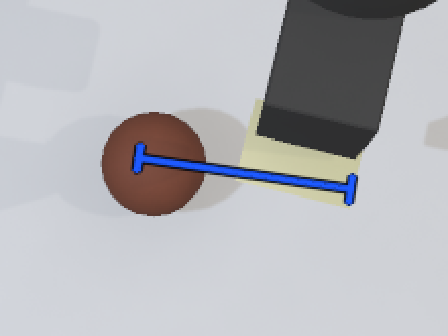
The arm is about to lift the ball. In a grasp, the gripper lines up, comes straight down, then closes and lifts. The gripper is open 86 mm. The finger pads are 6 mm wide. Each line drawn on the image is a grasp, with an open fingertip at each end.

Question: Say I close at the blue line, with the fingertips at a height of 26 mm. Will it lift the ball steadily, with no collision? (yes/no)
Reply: no
